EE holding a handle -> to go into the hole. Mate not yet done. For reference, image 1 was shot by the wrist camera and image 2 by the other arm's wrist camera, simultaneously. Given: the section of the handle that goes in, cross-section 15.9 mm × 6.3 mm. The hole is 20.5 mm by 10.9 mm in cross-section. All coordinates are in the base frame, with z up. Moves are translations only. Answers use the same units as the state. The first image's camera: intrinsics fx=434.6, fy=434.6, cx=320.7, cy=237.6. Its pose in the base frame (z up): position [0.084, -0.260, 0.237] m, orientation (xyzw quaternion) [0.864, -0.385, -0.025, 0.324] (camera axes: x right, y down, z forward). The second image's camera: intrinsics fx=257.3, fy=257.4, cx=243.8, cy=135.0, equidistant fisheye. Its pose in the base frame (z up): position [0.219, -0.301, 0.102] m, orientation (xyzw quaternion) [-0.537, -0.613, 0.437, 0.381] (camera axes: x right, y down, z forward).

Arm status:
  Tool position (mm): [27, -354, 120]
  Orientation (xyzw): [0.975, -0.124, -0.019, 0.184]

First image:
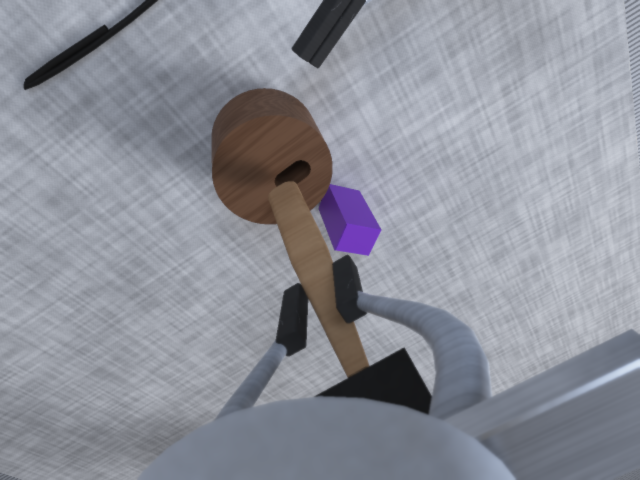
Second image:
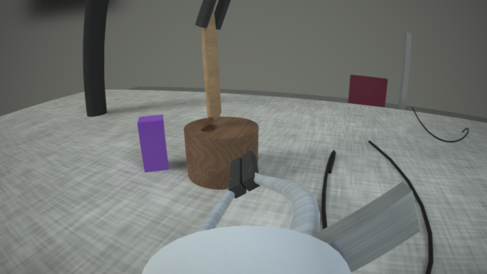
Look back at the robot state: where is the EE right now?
[27, -354, 120]
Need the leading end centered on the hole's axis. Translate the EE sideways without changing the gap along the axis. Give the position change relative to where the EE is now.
[7, -2, 0]
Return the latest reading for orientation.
[0.975, -0.124, -0.019, 0.184]
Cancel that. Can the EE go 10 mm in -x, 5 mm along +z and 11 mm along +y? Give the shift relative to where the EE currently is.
[-10, 11, 5]
